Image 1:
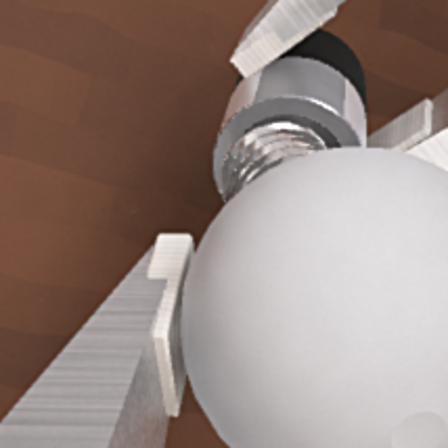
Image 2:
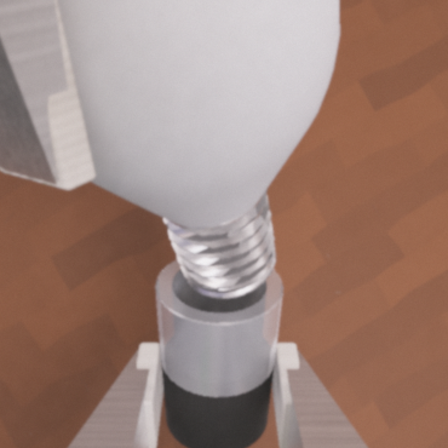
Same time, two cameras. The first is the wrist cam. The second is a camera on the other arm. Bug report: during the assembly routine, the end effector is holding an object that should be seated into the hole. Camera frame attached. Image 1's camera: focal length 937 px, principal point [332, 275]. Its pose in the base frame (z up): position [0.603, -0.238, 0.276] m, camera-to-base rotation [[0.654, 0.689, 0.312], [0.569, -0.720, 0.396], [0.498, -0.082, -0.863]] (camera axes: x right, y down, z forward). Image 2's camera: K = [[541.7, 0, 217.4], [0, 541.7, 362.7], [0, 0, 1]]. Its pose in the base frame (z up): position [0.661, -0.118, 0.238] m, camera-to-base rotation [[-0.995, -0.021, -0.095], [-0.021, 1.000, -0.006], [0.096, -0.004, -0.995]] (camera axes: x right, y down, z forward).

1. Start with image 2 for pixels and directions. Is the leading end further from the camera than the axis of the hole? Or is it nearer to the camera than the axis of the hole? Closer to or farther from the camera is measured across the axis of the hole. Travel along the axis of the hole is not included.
further

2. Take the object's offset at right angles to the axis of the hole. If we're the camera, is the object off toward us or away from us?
away from us

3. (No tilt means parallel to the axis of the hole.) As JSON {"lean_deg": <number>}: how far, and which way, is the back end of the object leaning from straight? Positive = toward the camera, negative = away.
{"lean_deg": 14}

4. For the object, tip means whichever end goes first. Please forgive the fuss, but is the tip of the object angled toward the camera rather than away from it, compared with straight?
No

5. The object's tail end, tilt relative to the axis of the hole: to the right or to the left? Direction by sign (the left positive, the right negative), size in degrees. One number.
12

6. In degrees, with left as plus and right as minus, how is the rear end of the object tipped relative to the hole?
+12°

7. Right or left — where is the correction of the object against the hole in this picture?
Left

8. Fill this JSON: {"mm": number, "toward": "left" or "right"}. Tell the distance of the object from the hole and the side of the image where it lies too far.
{"mm": 2.7, "toward": "right"}
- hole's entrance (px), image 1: [289, 169]
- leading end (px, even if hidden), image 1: [275, 173]
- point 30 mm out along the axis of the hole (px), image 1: [279, 230]
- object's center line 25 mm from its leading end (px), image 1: [304, 225]
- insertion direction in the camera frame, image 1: [0.03, -0.51, 0.86]
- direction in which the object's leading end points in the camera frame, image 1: [-0.28, -0.51, 0.81]
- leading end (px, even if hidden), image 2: [229, 264]
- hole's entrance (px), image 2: [219, 283]
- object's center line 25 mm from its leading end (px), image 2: [211, 191]
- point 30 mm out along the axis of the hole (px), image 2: [221, 180]
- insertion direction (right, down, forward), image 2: [-0.01, 0.73, 0.68]
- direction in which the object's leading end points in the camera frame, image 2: [0.19, 0.54, 0.82]
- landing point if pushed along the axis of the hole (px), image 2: [229, 281]
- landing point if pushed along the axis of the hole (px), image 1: [277, 163]

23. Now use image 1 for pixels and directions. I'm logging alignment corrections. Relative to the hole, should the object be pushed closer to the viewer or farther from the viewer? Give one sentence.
It should be pushed farther from the viewer.

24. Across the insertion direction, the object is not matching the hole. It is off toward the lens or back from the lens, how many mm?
Toward the lens, 0.9 mm.
